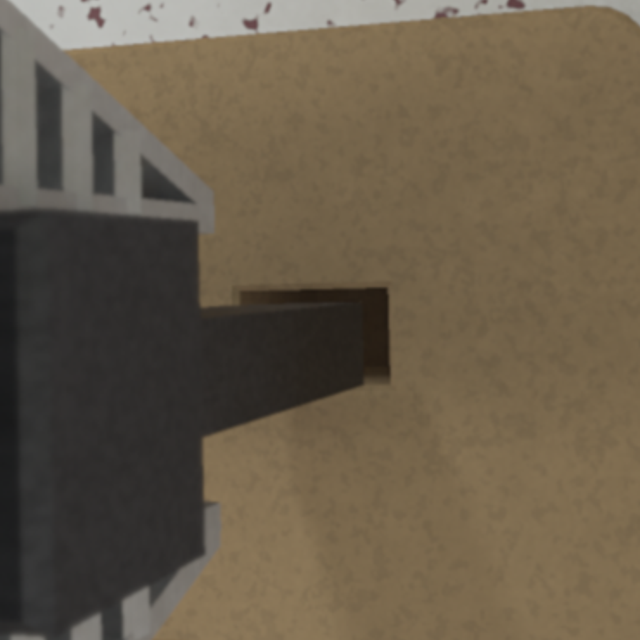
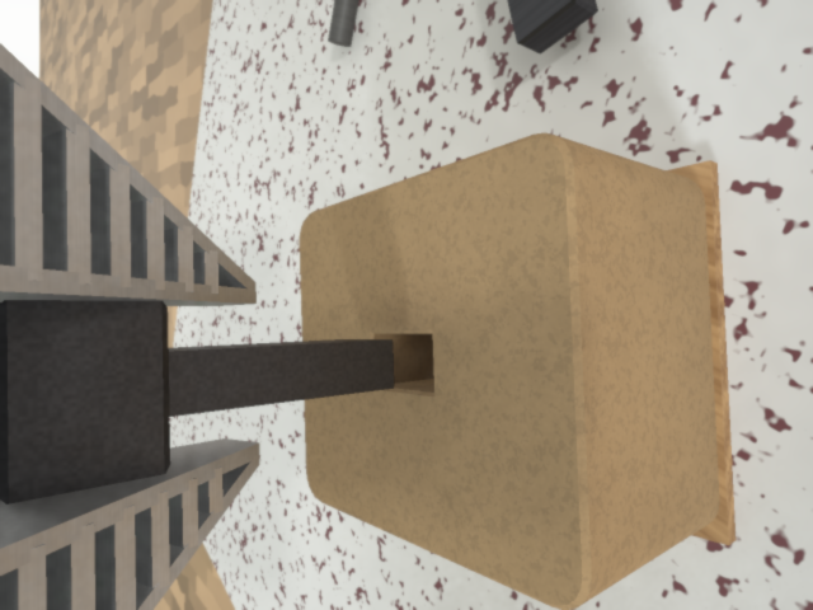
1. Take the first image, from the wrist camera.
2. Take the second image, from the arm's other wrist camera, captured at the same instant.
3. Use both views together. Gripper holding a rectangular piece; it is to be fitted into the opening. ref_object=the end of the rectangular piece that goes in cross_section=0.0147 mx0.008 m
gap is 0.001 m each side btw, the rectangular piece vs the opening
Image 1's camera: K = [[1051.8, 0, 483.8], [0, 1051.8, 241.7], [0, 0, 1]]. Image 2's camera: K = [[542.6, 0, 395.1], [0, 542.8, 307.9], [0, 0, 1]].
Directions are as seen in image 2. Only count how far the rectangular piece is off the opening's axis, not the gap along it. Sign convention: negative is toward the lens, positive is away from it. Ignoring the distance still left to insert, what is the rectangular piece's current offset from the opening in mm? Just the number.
0.7

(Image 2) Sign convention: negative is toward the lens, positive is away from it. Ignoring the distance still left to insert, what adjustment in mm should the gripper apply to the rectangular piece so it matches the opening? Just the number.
-0.7
